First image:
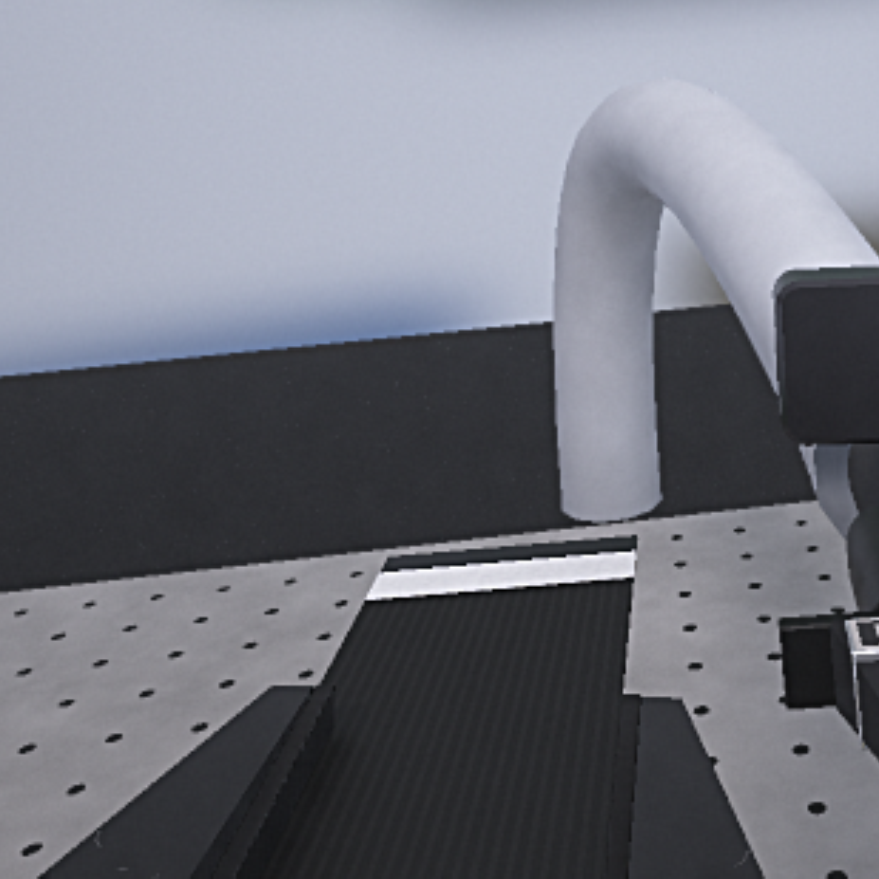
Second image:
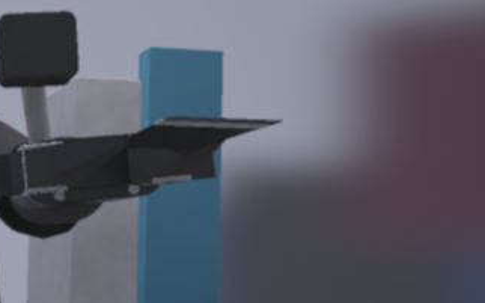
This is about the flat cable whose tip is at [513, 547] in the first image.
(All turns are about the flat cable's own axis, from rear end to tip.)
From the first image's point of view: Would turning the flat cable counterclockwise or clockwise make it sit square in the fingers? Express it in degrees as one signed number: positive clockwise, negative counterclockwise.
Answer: 7
